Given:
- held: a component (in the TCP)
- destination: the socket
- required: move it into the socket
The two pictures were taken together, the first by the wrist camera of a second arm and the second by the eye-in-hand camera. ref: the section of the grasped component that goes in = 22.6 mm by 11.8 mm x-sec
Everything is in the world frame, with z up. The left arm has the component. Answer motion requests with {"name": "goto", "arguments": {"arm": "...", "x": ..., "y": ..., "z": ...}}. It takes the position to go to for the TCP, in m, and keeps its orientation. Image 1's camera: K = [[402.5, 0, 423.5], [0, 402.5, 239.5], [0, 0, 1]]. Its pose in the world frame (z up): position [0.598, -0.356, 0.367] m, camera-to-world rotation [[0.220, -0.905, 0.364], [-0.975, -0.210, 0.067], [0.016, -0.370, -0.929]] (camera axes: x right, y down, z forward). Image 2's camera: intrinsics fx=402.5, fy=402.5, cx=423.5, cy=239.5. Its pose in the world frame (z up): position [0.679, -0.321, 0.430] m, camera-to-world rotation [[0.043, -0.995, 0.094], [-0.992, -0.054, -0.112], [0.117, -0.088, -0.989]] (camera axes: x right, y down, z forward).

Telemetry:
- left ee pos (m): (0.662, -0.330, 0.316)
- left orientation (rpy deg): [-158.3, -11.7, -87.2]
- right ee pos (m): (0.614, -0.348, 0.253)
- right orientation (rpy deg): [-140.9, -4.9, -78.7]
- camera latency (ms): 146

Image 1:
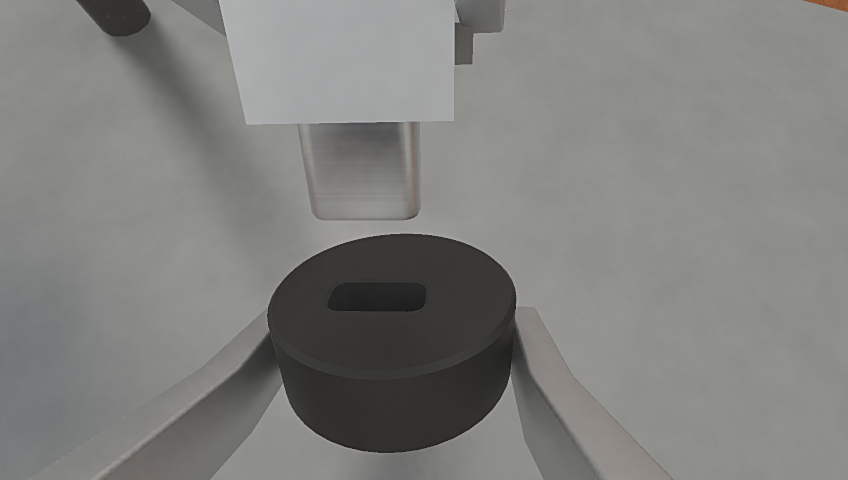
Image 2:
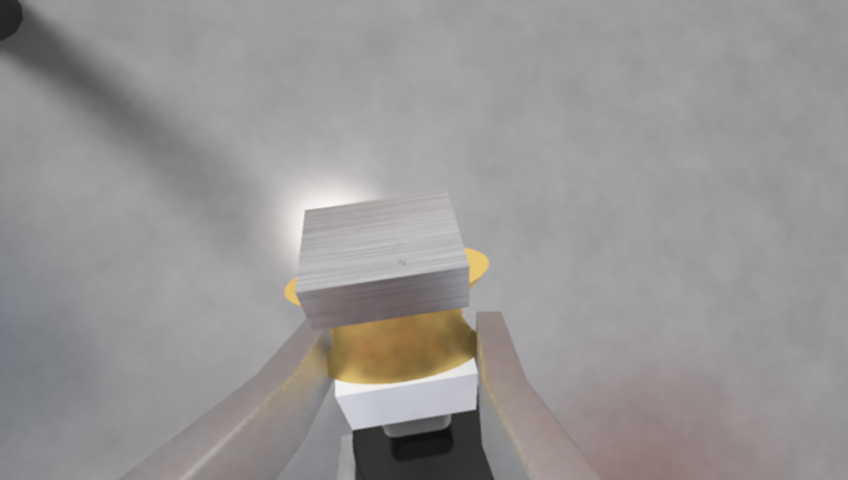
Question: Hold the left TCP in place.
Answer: {"name": "goto", "arguments": {"arm": "left", "x": 0.662, "y": -0.330, "z": 0.316}}
